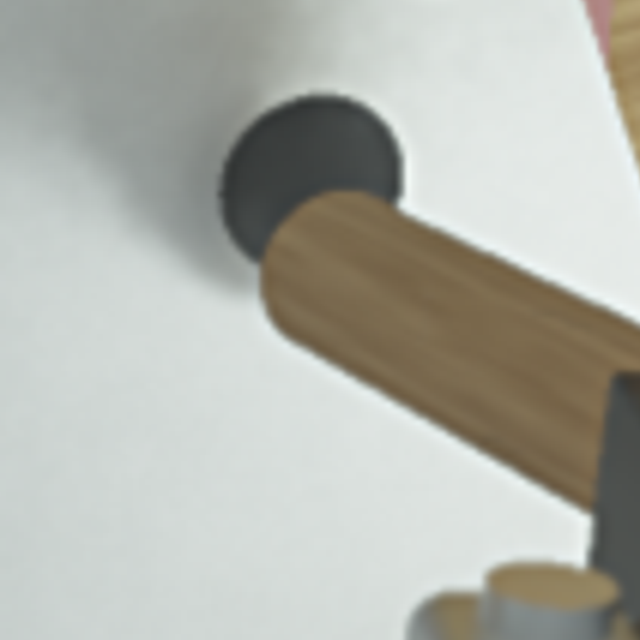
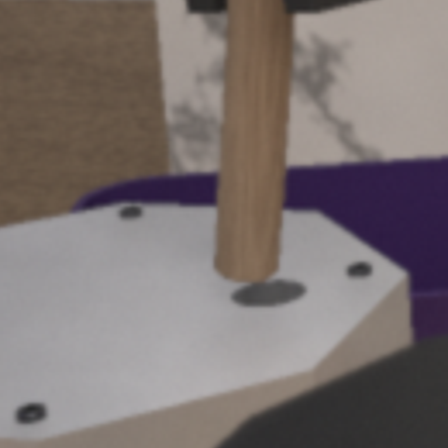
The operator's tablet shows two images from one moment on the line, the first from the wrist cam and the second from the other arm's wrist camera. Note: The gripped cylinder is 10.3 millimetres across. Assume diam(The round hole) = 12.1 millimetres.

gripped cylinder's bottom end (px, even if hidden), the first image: [329, 268]
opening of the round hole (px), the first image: [312, 186]
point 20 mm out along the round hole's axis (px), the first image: [429, 277]
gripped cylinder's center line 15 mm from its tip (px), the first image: [465, 340]
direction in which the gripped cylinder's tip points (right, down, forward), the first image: [-0.30, -0.34, 0.89]
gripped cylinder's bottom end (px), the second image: [246, 269]
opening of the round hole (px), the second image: [269, 293]
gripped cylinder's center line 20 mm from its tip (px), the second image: [253, 155]
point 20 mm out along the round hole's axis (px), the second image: [259, 175]
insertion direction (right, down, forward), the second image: [0.04, 0.98, 0.19]
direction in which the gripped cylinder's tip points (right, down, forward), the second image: [-0.12, 0.94, 0.31]
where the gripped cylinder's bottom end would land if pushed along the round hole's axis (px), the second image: [249, 300]
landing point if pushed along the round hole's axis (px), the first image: [301, 245]
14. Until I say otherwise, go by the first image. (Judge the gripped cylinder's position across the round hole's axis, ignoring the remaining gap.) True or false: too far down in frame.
True
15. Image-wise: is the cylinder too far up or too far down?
Too far down
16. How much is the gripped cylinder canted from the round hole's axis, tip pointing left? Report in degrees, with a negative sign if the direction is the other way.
11.1
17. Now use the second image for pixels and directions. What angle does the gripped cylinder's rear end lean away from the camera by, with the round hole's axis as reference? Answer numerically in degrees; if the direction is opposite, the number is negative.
-8.7
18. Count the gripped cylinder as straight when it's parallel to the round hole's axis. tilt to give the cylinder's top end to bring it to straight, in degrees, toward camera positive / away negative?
-8.7°
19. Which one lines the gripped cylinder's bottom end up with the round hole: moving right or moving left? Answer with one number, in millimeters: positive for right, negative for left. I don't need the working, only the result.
3.2
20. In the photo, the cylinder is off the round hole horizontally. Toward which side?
The left side
